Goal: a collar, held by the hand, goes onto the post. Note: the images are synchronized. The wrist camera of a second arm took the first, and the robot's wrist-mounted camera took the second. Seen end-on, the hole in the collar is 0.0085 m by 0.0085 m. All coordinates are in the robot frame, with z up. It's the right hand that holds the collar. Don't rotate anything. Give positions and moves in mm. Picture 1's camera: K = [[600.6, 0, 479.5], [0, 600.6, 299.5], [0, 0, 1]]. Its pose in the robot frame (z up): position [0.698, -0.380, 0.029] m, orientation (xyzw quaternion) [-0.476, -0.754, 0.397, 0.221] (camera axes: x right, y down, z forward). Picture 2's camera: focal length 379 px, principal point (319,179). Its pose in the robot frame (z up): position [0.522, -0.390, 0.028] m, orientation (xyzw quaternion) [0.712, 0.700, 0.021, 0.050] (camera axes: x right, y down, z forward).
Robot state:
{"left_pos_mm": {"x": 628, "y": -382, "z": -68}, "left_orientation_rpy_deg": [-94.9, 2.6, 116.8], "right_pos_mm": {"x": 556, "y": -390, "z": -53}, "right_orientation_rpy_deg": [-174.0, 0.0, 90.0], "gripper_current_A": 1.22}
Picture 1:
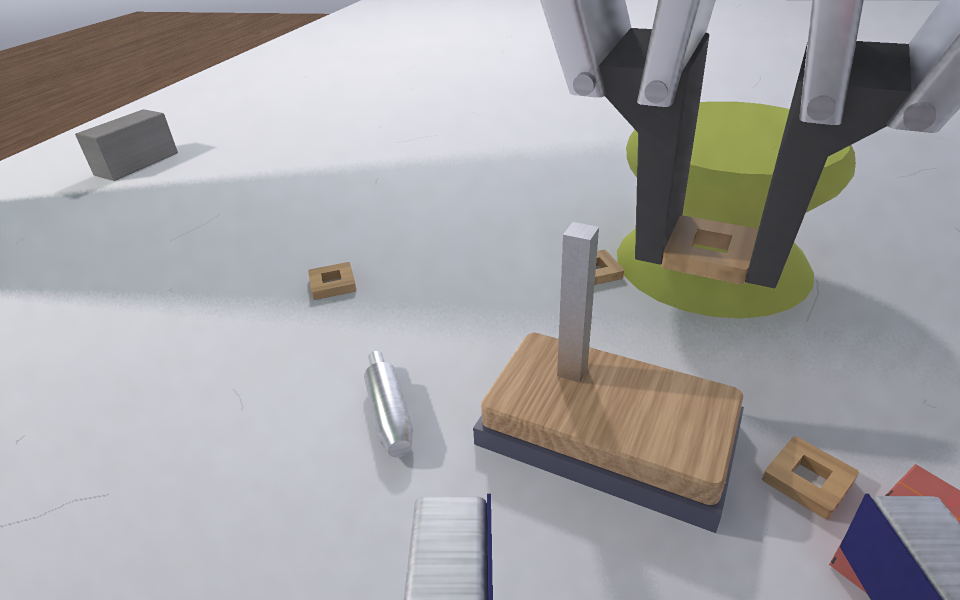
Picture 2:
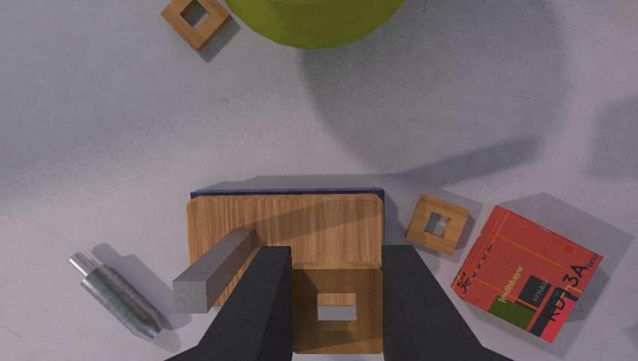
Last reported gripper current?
1.22 A

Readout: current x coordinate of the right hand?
556 mm

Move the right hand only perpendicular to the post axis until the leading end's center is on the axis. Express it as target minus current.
{"x": -1, "y": -34, "z": 0}
